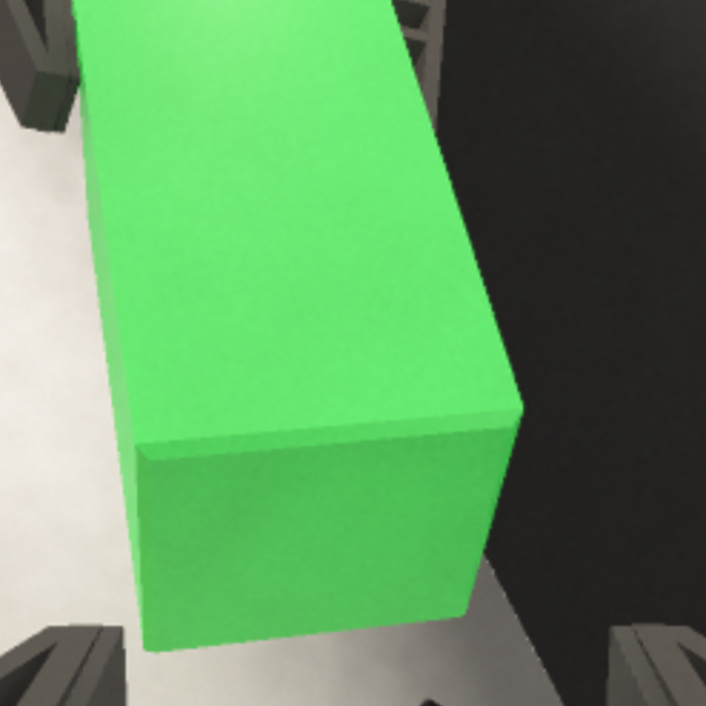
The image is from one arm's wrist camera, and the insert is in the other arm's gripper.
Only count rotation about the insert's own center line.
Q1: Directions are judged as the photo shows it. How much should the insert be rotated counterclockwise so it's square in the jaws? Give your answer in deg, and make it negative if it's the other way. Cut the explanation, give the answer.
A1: -17.3
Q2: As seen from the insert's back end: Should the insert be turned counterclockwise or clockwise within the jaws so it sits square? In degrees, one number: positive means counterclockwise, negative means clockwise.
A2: 17.3
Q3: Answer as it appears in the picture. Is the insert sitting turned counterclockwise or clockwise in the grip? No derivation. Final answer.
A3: Counterclockwise
